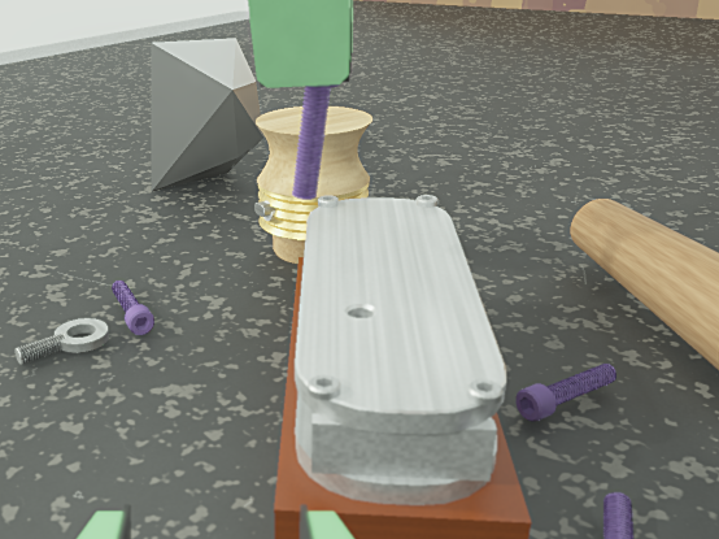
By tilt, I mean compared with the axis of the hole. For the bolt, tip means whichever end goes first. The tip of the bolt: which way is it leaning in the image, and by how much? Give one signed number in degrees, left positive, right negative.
7°
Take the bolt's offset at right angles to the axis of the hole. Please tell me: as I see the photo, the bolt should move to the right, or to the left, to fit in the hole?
To the right
